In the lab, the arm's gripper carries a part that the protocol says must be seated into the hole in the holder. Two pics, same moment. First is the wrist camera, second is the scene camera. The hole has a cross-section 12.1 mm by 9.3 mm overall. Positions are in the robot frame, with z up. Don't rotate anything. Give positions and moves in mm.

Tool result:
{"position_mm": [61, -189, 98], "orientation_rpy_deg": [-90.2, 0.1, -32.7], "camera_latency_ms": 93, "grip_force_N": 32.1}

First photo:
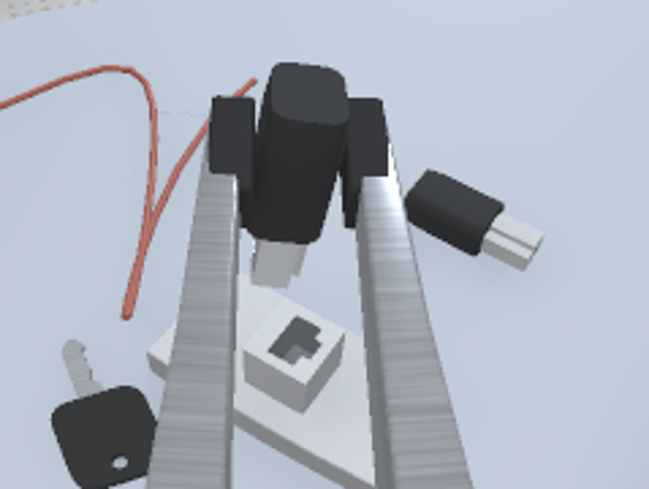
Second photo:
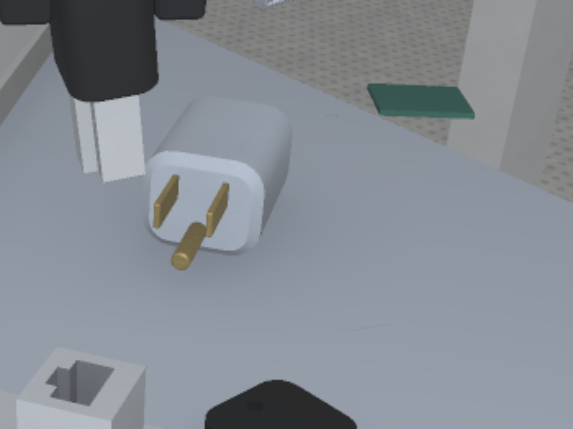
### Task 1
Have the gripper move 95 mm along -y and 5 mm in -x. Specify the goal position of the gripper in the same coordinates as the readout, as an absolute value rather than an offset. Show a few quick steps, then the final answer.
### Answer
Now at [61, -189, 98]
Move by [-5, -95, 0]
x: 61 - 5 = 56
y: -189 - 95 = -284
z: 98 + 0 = 98
So: [56, -284, 98]

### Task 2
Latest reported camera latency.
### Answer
93 ms
